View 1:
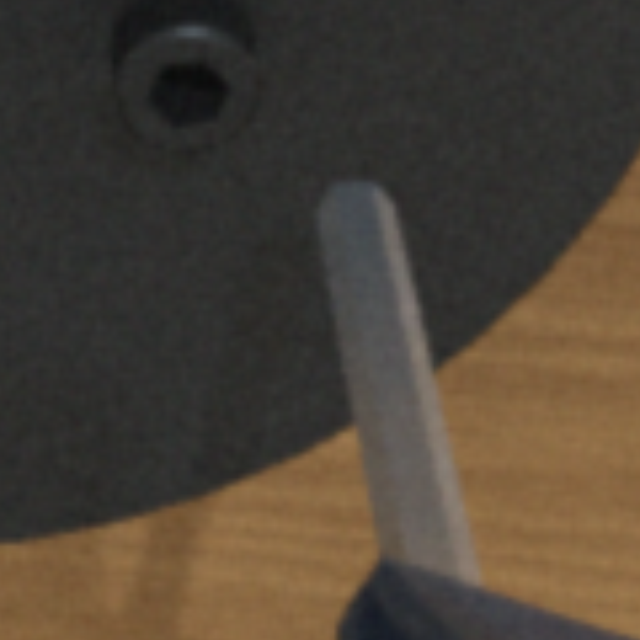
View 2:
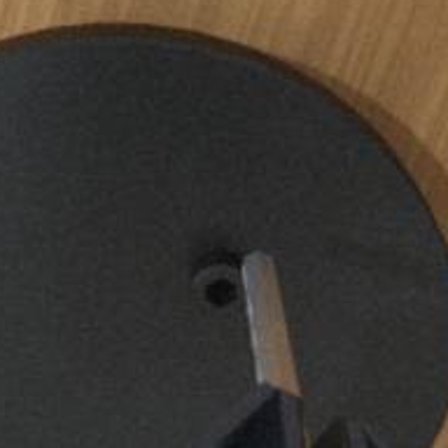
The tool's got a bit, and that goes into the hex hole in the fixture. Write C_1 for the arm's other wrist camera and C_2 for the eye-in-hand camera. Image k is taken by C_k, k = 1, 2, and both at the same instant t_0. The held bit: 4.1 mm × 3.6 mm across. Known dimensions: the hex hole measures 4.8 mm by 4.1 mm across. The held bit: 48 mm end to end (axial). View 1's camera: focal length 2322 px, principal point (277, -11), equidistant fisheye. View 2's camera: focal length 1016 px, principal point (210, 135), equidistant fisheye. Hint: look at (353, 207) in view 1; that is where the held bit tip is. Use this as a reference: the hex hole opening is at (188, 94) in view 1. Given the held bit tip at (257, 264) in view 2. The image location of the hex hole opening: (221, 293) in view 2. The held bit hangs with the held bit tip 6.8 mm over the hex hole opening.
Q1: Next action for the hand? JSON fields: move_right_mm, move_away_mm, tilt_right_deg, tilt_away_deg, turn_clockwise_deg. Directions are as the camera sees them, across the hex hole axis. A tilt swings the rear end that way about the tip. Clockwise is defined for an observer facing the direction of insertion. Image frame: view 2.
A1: {"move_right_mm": -5.1, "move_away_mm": 7.3, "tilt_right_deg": 0, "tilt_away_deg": 0, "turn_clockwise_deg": -2}

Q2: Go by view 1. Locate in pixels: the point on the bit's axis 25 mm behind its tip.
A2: (421, 526)

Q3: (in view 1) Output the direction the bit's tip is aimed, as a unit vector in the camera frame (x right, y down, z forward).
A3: [-0.09, -0.49, 0.86]

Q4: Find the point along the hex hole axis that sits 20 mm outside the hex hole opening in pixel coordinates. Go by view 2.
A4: (229, 377)

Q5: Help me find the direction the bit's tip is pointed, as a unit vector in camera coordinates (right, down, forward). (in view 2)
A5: [-0.04, -0.36, 0.93]

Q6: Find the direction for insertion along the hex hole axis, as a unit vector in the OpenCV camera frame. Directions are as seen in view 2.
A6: [-0.04, -0.36, 0.93]

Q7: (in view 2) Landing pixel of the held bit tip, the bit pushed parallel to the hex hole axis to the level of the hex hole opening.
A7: (253, 239)

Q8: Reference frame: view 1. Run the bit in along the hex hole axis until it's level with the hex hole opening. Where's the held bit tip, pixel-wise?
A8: (339, 137)
